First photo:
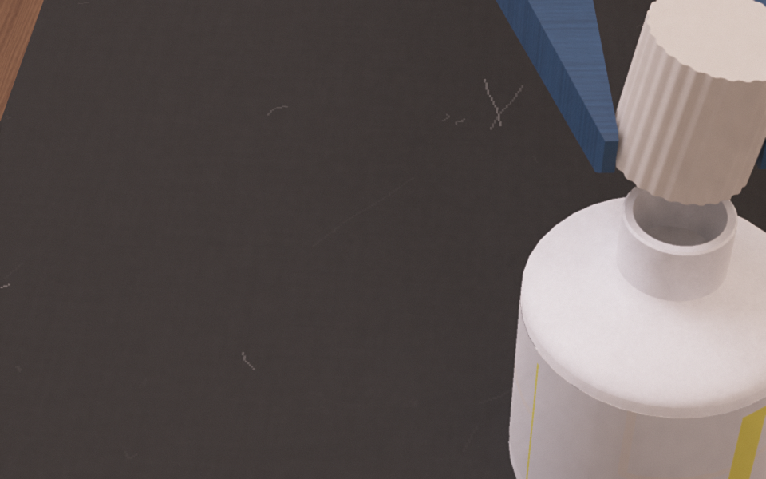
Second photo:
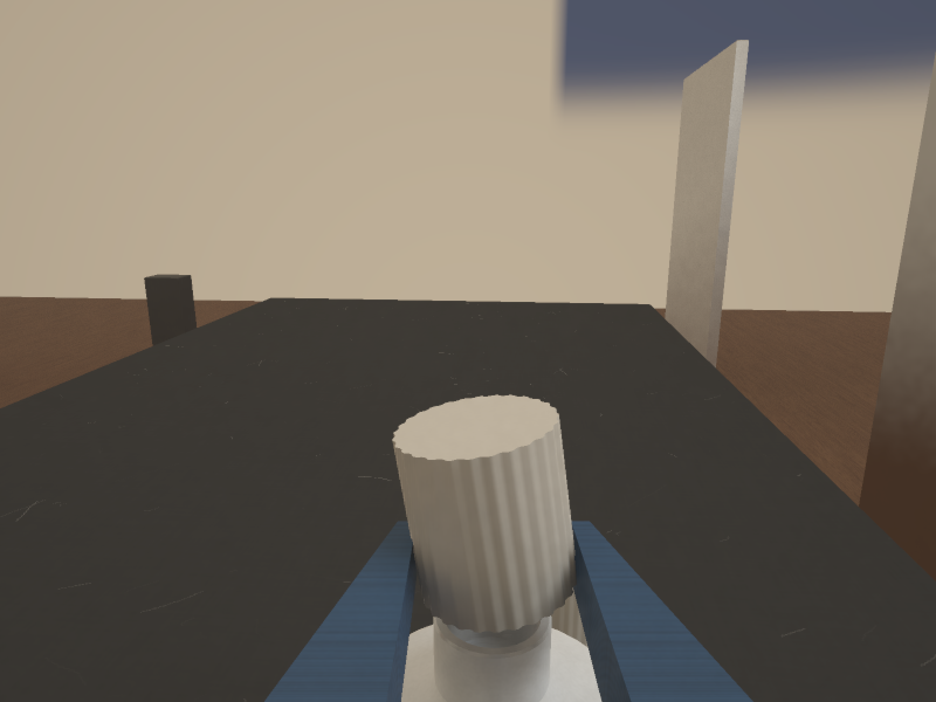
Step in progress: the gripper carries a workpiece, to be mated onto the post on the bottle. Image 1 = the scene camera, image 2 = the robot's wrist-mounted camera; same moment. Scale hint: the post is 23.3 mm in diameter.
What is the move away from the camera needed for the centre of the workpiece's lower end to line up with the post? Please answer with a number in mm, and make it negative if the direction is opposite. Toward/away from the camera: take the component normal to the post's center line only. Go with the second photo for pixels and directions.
4.8
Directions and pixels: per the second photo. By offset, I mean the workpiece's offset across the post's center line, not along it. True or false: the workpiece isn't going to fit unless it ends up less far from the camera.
False
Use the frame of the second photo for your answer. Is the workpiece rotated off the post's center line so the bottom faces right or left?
right
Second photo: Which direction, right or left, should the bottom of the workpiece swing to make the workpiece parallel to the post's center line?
left
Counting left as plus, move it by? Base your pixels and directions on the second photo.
1.1 mm
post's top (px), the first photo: [680, 213]
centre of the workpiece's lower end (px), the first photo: [678, 155]
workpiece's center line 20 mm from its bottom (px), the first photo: [706, 77]
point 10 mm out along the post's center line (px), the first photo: [686, 176]
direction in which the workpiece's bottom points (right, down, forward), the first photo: [-0.14, 0.71, 0.69]
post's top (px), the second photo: [492, 613]
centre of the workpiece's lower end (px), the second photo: [498, 578]
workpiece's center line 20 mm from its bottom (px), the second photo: [483, 480]
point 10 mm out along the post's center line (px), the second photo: [492, 569]
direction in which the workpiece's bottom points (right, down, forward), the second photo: [0.14, 0.96, 0.25]
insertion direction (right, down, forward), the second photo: [0.00, 0.97, 0.25]
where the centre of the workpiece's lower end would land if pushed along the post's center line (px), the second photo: [498, 630]
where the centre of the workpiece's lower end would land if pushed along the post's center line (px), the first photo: [671, 196]
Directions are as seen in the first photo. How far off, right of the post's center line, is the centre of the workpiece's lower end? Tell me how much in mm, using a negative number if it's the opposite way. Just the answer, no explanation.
-2.2
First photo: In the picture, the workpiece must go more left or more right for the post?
More right
